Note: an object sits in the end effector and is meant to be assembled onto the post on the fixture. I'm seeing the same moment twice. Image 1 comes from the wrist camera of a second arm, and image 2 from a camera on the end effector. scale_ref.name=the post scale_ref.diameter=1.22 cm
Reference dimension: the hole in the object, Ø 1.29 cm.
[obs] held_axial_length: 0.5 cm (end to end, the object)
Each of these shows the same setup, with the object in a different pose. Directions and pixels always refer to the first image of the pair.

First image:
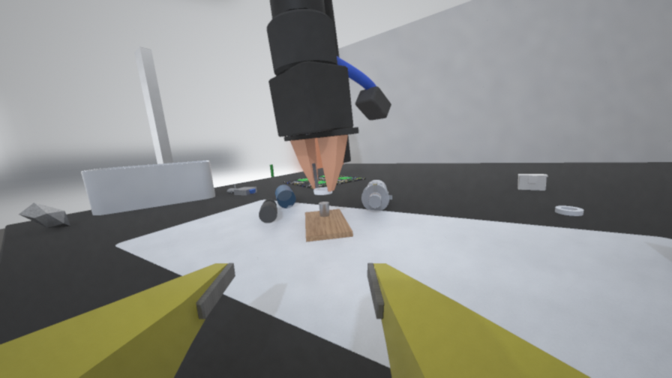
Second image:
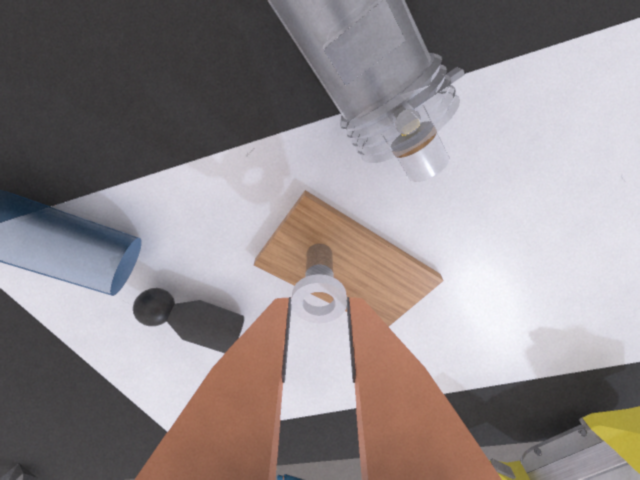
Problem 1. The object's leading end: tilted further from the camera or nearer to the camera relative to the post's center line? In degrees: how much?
0.7° nearer
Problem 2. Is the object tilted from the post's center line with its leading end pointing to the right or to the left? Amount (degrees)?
0.2° left
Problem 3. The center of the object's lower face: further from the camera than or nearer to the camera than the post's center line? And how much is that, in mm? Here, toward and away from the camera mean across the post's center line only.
0 mm
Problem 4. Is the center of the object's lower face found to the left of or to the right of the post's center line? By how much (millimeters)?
0 mm
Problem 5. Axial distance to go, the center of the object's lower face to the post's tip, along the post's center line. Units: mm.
12 mm

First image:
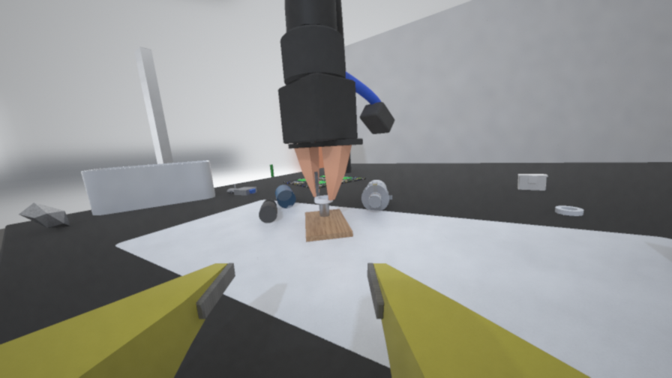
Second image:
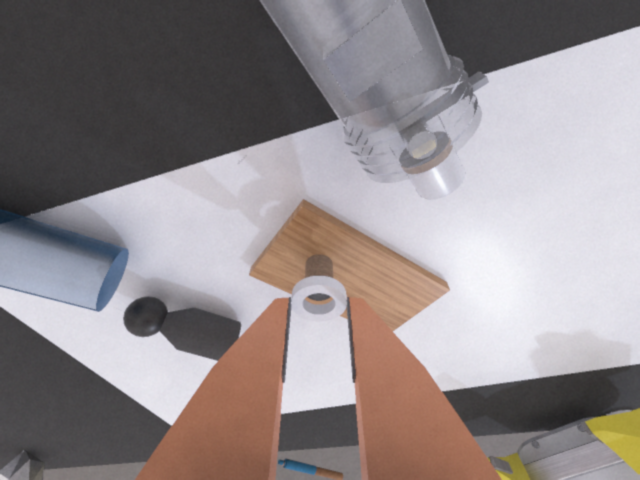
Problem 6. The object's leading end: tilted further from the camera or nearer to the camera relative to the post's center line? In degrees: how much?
0.0°
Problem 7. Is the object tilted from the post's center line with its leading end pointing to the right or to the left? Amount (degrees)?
0.0°
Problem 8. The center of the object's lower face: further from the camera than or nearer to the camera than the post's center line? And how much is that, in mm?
0 mm
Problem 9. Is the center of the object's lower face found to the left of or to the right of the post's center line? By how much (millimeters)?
0 mm
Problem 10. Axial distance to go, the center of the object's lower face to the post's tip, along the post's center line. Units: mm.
2 mm

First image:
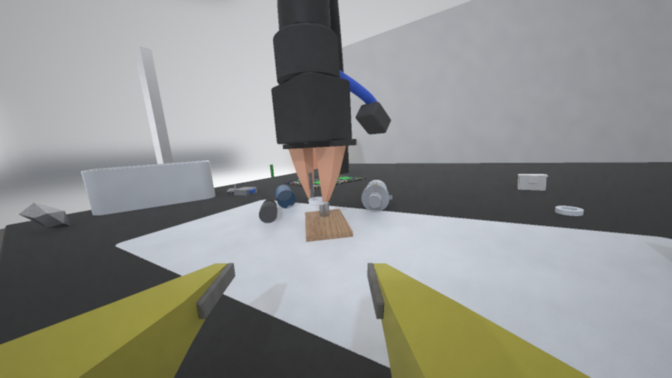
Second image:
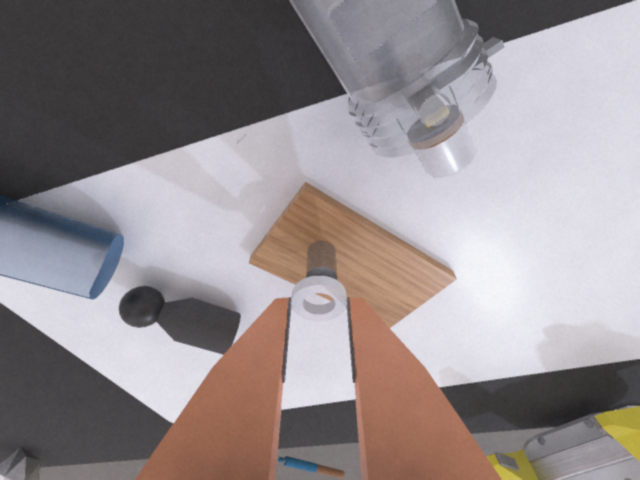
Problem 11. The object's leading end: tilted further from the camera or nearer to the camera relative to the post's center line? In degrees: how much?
0.0°
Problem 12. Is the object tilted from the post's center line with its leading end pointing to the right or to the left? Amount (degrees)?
0.0°
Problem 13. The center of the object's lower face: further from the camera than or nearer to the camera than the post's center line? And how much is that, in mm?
4 mm nearer
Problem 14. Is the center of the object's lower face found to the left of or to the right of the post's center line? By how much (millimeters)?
7 mm left
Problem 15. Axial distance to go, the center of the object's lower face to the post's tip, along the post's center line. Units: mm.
1 mm

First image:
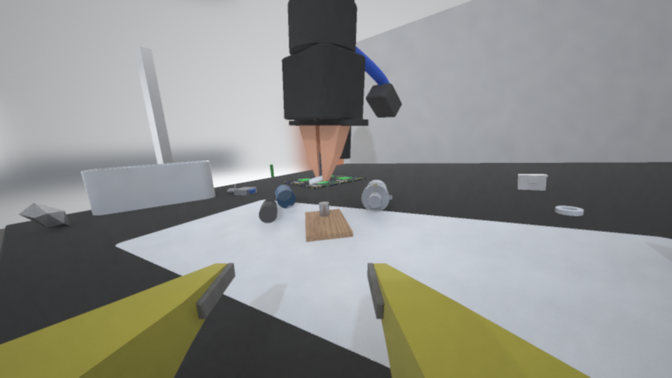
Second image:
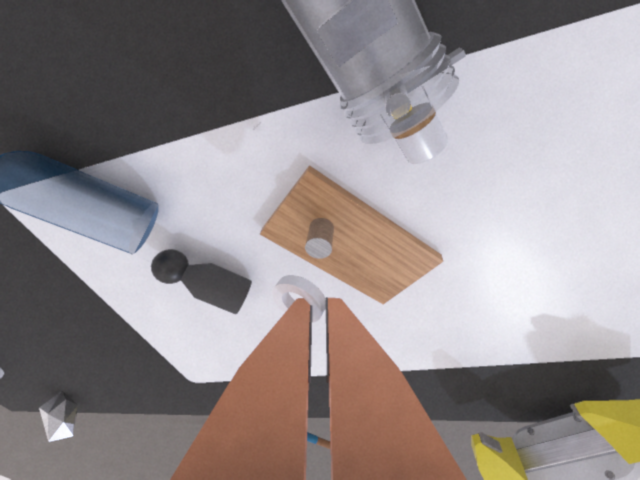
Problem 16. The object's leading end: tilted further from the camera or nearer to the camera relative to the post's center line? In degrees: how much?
13.7° nearer
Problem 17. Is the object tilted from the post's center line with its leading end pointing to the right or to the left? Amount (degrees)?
12.7° right
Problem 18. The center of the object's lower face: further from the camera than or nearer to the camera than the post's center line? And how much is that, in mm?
1 mm further
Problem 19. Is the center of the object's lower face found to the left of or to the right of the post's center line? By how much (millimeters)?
4 mm left
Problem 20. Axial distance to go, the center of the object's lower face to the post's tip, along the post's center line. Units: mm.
26 mm
